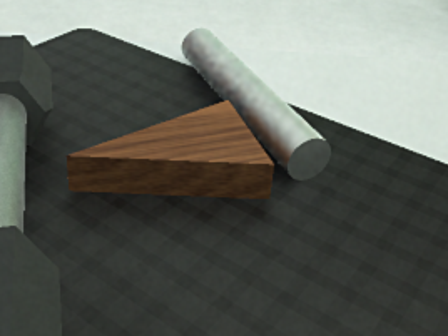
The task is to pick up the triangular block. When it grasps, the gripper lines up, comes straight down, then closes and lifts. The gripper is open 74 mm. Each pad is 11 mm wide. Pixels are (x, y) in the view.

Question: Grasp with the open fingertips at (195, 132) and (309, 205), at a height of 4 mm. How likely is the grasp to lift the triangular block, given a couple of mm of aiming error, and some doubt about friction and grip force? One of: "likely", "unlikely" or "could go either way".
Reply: could go either way
